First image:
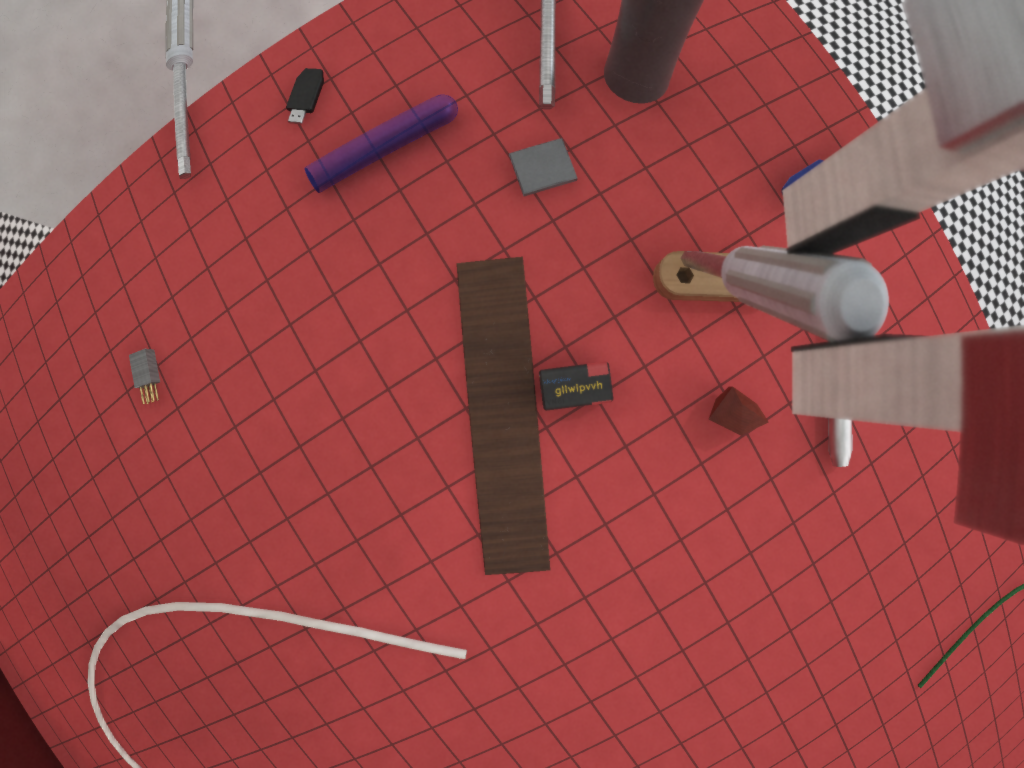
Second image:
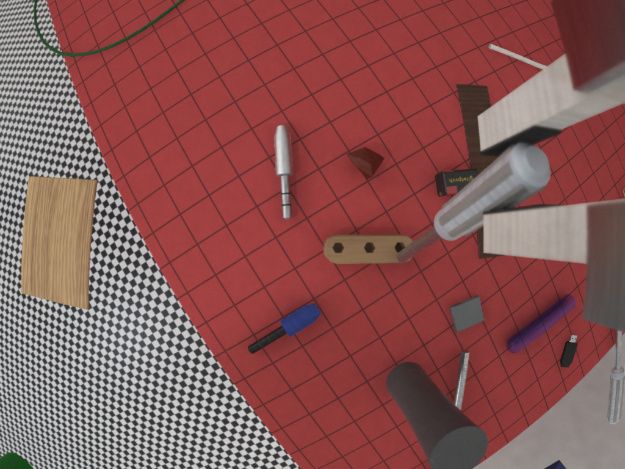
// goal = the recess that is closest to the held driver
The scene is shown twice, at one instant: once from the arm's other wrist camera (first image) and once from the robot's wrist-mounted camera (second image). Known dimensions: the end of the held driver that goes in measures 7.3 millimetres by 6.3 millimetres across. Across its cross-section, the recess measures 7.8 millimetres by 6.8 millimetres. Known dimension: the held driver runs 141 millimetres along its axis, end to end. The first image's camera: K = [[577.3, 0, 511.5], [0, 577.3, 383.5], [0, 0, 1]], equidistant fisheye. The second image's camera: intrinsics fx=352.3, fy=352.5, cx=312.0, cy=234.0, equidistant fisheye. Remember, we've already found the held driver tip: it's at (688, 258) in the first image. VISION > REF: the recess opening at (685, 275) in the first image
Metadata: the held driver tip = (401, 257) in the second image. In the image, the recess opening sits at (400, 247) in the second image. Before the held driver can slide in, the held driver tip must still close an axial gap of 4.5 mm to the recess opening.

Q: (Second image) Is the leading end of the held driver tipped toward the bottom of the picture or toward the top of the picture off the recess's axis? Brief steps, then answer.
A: Leading end at (401, 257)
50 mm back along its center line: (430, 237)
If it were straight, that would be at (428, 263)
The difference has a component of 25.7 px toward the top of the picture
At about 1.93 px/mm, that's 25.7 / 1.93 = 13.3 mm
Its tail end leans asin(13.3 / 50) = 15° that way, so its leading end points toward the bottom of the picture
Answer: down

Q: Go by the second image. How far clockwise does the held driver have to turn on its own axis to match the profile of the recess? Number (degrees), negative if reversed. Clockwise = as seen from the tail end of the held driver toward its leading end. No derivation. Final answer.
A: 0
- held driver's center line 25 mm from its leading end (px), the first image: (704, 262)
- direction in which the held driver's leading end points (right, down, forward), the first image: [0.07, -0.26, 0.96]
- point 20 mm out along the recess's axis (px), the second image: (409, 248)
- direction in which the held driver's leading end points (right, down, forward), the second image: [-0.07, 0.26, 0.96]
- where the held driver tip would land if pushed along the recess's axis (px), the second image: (399, 256)
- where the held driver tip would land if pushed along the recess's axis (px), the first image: (685, 260)

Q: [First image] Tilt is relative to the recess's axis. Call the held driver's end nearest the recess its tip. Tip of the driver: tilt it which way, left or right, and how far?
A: 2° to the left
